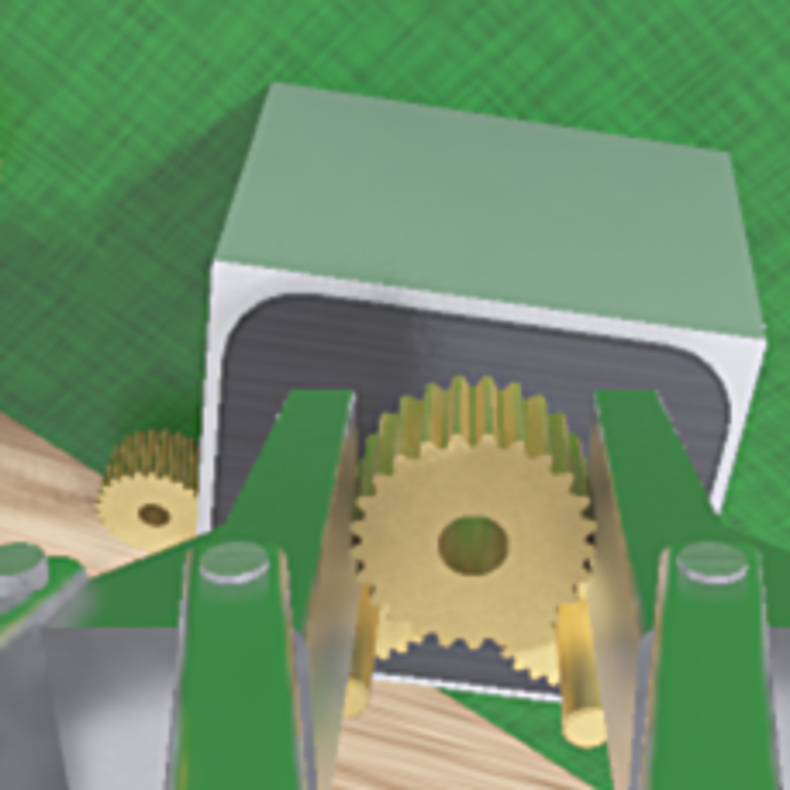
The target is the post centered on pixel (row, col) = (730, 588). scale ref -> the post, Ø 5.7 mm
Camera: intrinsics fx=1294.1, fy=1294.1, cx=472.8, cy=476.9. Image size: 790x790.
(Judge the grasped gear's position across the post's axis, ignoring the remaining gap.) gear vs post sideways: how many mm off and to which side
10 mm, left

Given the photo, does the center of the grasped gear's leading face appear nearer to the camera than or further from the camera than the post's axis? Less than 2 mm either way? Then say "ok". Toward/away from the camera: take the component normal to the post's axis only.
nearer

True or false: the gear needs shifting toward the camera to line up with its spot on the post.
False

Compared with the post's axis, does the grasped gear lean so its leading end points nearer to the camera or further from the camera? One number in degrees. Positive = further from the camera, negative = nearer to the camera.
0

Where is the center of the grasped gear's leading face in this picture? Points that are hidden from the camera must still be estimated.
(473, 480)

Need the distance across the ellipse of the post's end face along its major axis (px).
40 px

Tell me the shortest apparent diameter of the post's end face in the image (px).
32 px

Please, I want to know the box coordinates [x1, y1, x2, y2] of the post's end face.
[568, 714, 608, 745]

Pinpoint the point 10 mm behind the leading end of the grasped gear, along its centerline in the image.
(473, 531)

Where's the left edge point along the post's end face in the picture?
(568, 731)

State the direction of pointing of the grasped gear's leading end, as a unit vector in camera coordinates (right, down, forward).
[0.00, -0.47, 0.88]

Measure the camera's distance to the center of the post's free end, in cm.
15.5 cm

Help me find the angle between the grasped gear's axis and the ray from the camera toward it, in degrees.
28°

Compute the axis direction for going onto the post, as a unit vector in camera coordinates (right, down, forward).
[0.00, -0.47, 0.88]

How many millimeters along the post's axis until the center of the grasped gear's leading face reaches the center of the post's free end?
8 mm

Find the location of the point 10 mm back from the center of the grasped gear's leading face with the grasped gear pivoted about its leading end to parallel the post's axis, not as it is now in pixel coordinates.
(473, 531)

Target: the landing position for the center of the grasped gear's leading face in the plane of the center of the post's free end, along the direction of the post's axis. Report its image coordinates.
(473, 445)

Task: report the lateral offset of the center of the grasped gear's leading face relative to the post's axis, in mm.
40 mm
